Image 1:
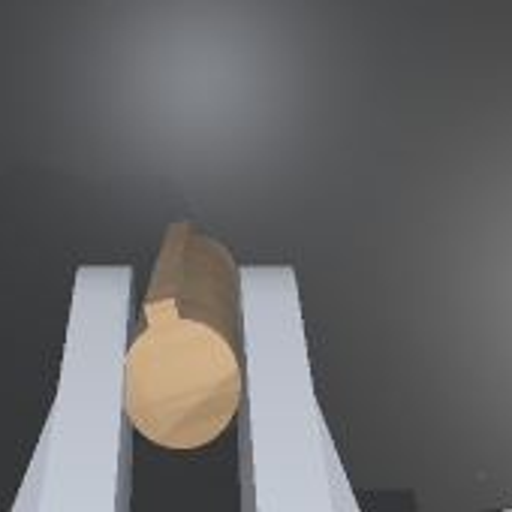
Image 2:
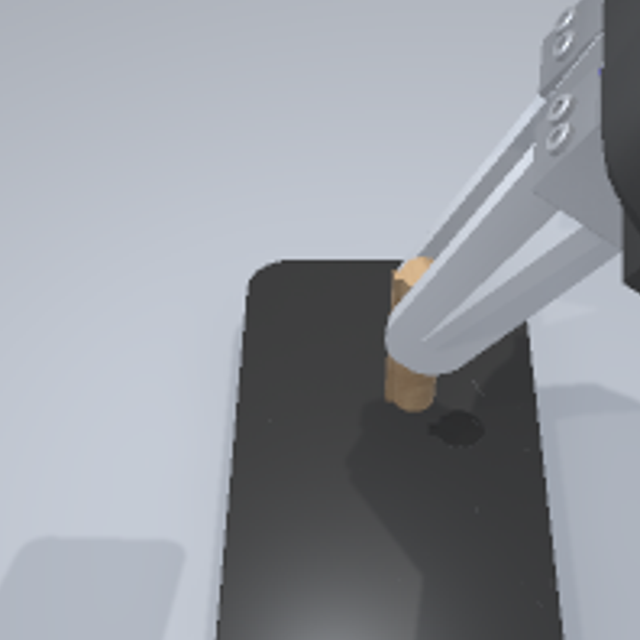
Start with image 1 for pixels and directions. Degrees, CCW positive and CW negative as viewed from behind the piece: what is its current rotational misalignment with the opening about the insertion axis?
9°
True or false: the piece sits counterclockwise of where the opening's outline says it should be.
True.
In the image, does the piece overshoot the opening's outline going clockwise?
No.
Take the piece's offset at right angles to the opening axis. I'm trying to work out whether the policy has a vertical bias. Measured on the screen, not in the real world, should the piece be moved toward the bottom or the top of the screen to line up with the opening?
Bottom
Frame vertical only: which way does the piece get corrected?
Toward the bottom
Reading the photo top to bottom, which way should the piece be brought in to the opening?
Toward the bottom
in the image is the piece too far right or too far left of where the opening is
too far right
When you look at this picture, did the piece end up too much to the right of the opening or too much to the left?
right
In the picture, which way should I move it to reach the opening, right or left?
left
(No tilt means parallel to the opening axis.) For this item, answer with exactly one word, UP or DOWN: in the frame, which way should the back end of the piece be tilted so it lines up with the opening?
UP
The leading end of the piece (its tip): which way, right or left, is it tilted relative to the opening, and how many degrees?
Right, 2°
